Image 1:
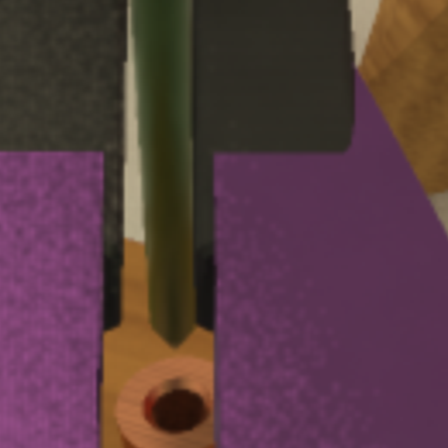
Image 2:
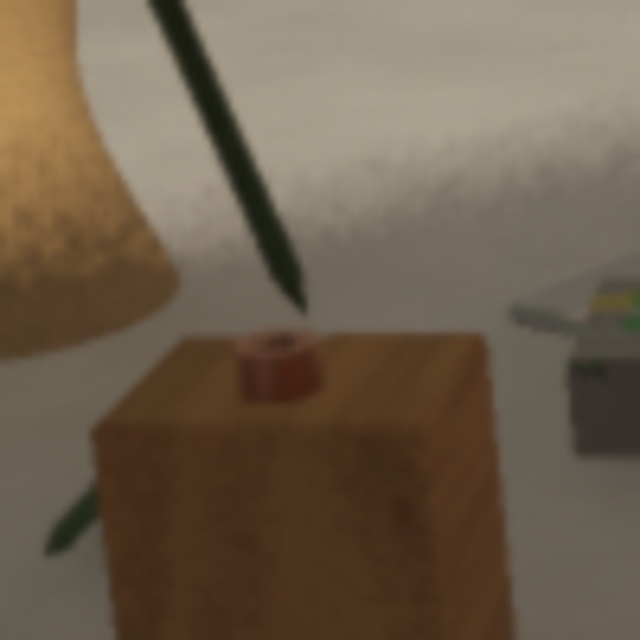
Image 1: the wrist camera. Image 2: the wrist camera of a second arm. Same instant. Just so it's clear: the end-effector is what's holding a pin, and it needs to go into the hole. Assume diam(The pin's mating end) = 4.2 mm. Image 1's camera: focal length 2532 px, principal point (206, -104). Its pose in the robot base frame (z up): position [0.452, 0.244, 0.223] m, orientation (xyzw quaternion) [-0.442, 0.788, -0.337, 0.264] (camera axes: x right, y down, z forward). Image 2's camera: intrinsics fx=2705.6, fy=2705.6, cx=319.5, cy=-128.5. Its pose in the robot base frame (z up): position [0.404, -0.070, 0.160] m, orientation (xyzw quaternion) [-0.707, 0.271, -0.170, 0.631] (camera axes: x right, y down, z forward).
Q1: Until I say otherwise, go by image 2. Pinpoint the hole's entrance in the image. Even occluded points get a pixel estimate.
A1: (276, 342)
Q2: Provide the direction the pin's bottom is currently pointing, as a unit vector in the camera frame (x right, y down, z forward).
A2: [0.37, 0.88, 0.28]
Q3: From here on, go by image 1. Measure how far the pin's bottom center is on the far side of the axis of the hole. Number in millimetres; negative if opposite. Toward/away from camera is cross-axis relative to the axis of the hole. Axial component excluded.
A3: 3.9
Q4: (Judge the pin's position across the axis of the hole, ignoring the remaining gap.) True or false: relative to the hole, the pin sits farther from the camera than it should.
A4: True
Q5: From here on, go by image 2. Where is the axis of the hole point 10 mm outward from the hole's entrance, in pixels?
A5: (267, 264)
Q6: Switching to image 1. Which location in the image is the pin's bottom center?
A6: (175, 346)
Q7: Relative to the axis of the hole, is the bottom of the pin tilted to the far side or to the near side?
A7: Far side
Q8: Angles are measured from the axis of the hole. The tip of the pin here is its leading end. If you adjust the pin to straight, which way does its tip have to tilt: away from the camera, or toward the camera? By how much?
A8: Toward the camera, 18.0 degrees
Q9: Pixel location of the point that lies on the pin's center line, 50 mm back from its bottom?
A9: (163, 57)
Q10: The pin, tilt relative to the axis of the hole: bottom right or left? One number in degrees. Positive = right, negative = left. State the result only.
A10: -3.3
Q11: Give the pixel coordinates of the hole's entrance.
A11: (177, 405)
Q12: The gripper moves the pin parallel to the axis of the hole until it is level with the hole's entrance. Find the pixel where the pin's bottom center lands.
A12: (179, 369)
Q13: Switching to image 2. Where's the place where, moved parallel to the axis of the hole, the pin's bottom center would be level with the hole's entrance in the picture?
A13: (307, 337)
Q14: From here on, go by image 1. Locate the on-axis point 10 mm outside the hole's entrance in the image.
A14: (162, 328)
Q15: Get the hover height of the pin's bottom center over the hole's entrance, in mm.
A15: 3.0 mm
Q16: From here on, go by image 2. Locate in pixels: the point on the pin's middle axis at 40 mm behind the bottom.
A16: (181, 35)
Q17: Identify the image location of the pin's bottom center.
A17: (305, 314)
